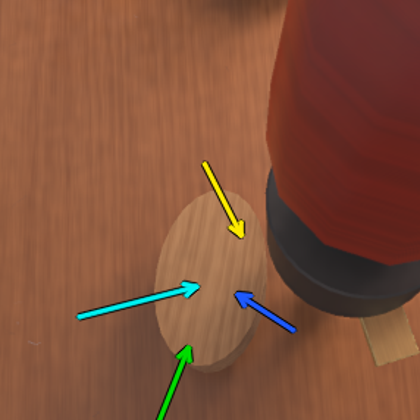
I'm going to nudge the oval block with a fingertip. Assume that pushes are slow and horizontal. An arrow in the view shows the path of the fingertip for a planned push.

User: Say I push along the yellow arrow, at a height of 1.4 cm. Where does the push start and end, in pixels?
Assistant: From (204, 163) to (241, 235)

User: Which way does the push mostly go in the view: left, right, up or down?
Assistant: down

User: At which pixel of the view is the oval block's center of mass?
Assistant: (214, 283)

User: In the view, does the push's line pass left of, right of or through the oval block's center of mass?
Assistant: Right of it

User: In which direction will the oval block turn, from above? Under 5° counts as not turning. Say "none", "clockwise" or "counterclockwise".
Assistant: clockwise
